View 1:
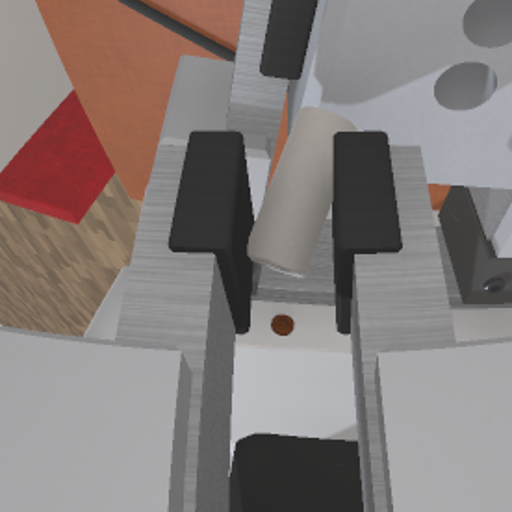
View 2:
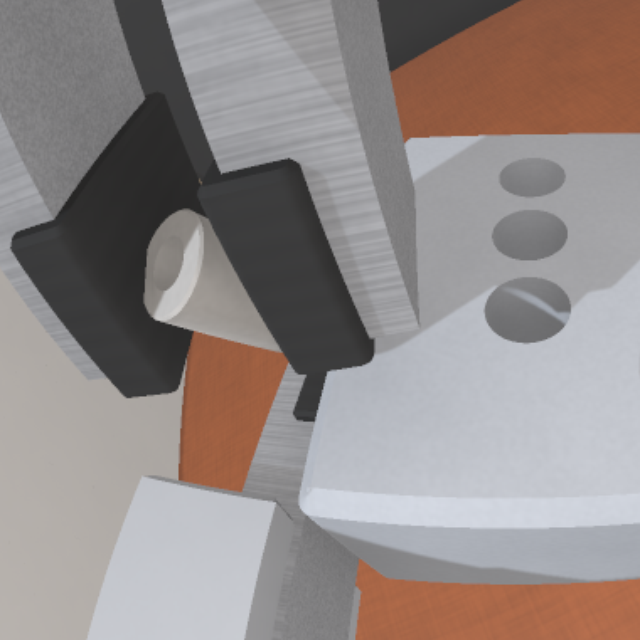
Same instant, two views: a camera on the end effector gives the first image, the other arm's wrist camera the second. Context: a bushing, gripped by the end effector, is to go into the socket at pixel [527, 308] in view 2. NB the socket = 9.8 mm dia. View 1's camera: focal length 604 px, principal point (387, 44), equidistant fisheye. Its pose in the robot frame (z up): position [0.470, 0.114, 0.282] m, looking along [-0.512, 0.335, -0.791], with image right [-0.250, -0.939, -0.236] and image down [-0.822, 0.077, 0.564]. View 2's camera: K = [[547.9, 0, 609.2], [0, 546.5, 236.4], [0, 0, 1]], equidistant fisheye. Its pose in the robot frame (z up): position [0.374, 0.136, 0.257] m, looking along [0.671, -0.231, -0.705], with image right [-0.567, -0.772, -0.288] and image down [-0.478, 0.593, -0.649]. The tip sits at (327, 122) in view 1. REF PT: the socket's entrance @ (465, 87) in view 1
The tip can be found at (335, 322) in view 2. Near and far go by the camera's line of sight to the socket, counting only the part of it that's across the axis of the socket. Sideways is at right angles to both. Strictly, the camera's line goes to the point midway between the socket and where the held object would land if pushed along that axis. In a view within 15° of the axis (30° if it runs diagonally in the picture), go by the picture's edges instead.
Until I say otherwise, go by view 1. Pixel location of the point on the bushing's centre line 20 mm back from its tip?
(277, 255)
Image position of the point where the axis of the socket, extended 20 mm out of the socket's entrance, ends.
(498, 191)
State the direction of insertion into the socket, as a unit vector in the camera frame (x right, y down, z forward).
[-0.11, -0.61, 0.78]
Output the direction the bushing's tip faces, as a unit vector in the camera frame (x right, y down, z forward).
[0.29, -0.83, 0.48]
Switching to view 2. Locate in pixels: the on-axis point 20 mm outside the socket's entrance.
(516, 159)
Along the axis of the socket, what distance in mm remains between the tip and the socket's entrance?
4.8 mm
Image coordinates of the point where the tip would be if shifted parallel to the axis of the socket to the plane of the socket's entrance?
(348, 349)
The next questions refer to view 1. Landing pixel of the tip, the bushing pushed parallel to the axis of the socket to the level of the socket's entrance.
(326, 99)
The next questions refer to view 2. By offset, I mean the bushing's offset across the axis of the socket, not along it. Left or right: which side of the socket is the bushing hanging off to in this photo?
left
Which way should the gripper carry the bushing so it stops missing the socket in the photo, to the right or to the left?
It should carry it to the right.
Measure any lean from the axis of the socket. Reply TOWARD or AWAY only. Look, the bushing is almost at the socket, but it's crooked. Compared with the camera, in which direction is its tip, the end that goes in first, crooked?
AWAY
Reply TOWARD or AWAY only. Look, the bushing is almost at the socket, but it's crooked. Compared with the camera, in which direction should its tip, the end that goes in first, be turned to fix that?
TOWARD
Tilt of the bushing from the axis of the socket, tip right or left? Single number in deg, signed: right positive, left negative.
24
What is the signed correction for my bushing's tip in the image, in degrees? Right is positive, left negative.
-24°
